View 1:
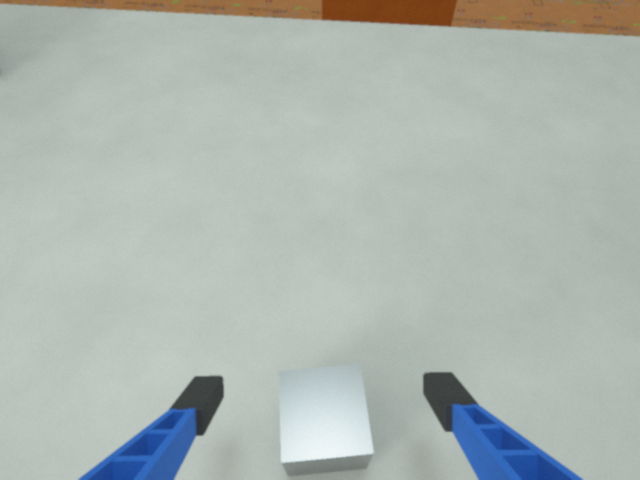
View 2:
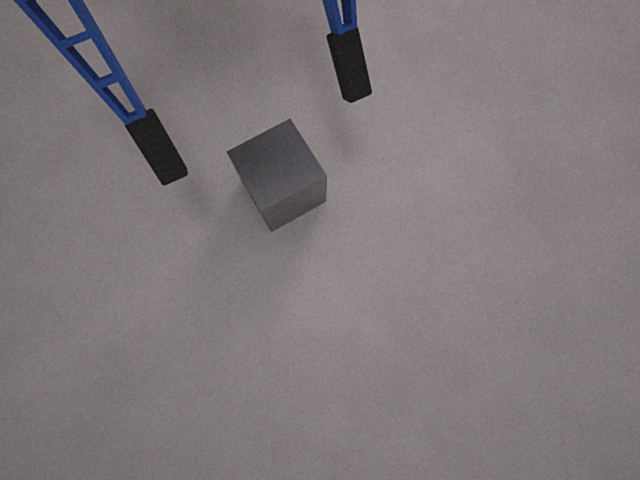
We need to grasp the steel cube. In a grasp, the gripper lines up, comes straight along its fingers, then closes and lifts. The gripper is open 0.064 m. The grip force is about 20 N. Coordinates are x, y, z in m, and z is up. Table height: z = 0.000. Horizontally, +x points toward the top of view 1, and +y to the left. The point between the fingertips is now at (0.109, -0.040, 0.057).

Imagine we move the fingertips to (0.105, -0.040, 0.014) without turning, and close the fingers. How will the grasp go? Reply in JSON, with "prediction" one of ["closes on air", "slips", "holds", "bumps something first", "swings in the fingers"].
{"prediction": "holds"}

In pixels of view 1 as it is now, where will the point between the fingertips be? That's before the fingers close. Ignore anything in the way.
(325, 430)

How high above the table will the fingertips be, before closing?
0.014 m
